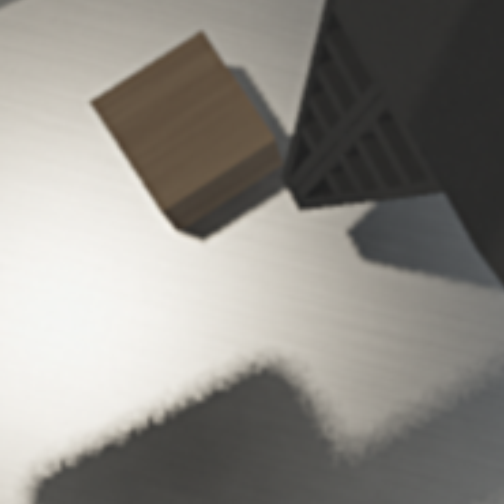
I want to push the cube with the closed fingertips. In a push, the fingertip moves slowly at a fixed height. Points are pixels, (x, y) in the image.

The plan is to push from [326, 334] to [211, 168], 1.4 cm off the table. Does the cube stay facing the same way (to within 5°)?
Yes.
